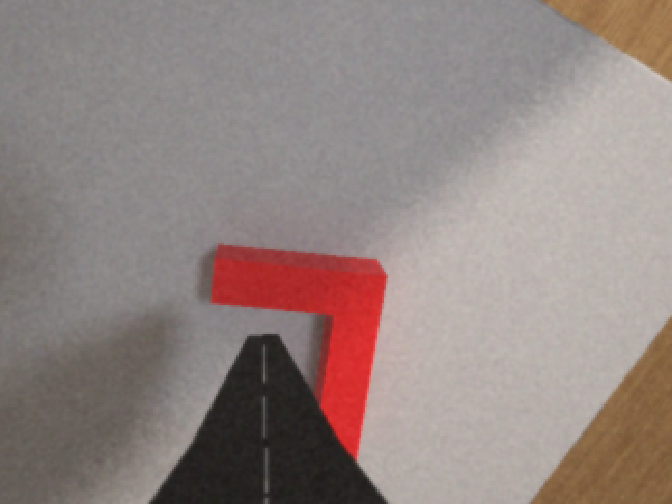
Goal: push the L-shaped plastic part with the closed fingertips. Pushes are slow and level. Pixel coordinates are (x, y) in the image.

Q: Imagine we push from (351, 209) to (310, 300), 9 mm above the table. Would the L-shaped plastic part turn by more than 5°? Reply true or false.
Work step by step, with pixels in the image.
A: In the image, it goes mostly down.
The center of mass is at (319, 330).
The push's line passes left of the center of mass.
Pushing down, left of the center of mass, turns it counterclockwise.
Answer: true
